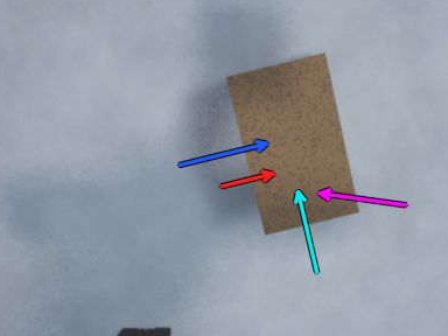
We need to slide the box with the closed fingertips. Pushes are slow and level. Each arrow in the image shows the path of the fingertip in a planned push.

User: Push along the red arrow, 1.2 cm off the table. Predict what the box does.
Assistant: It slides, and turns counterclockwise by about 30° (seen from above).
